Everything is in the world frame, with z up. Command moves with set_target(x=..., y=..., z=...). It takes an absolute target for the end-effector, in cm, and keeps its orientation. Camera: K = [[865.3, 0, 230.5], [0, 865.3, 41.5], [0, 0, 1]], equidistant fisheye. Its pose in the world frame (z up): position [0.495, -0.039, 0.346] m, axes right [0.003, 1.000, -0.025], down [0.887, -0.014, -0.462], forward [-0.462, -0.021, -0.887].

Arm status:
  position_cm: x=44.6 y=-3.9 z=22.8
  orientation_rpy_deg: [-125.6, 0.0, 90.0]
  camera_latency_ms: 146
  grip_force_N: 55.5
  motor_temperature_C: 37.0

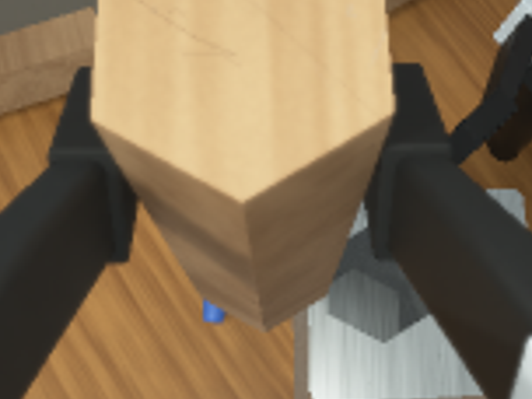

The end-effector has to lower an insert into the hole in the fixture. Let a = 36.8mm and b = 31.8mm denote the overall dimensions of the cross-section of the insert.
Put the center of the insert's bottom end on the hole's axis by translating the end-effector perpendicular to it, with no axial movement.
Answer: set_target(x=44.6, y=-0.4, z=22.8)
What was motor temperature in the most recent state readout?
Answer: 37.0 C
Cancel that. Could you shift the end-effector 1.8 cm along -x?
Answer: set_target(x=42.8, y=-3.9, z=22.8)
